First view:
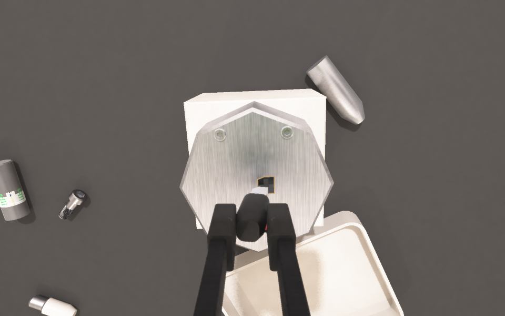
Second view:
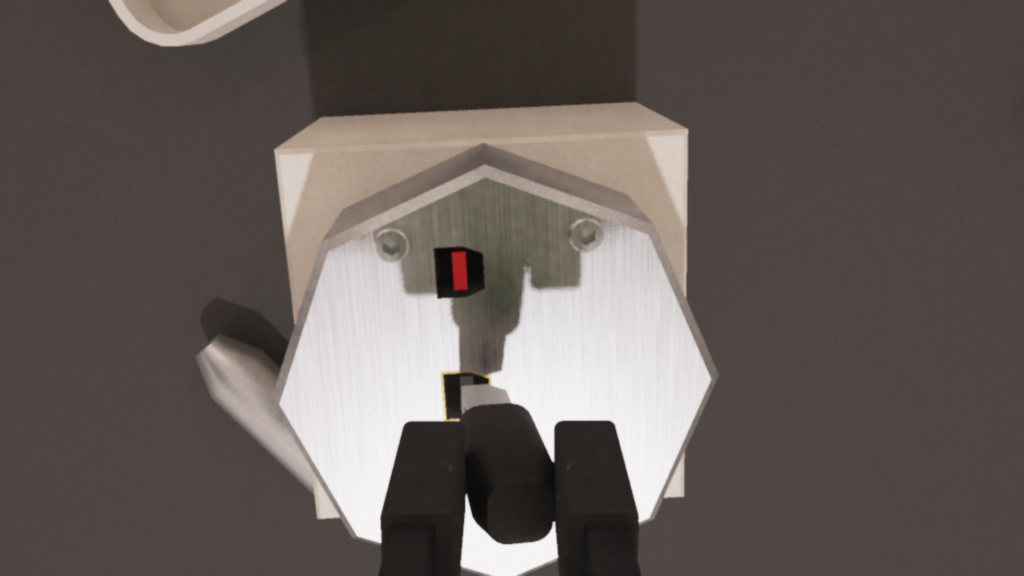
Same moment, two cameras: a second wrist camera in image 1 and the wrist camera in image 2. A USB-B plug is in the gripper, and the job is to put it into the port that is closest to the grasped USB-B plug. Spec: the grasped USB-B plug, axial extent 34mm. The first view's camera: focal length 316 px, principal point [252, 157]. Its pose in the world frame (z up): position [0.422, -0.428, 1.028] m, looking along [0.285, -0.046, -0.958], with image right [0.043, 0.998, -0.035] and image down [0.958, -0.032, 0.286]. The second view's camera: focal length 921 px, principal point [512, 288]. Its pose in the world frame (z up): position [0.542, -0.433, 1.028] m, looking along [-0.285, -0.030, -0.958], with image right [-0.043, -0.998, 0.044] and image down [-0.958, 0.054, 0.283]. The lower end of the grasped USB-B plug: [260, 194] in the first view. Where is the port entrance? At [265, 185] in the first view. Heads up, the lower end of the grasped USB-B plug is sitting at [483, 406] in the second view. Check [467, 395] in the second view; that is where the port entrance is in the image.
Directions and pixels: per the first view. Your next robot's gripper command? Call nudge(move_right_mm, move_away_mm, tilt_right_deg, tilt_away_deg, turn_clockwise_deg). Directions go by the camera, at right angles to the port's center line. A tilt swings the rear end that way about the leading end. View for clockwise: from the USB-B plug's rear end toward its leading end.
nudge(2.7, -1.5, 7, 0, -2)
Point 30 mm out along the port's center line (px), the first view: [266, 212]
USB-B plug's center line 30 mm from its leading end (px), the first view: [249, 225]
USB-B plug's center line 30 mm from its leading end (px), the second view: [515, 497]
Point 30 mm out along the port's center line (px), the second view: [466, 480]
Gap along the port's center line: 8 mm
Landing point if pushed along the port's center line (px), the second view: [483, 387]
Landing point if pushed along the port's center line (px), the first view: [260, 187]
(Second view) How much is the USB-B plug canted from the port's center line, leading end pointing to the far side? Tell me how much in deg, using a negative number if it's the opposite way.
0
